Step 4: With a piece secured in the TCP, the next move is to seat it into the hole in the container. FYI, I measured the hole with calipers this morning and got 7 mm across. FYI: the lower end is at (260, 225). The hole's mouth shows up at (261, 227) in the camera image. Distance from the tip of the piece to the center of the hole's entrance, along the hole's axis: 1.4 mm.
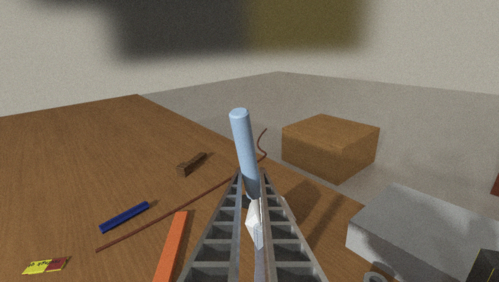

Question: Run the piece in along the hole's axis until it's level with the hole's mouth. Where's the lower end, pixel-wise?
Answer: (260, 227)
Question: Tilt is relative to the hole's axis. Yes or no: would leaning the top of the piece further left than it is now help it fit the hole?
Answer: no
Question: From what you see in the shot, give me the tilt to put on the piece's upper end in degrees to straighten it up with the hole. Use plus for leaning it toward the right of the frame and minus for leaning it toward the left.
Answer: 5.3°
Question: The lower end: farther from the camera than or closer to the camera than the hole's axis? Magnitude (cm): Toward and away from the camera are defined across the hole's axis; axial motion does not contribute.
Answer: 0.00 cm
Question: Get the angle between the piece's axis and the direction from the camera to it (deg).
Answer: 35.3°
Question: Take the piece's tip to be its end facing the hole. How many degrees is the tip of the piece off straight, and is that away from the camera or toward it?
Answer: 12.4°, away from the camera
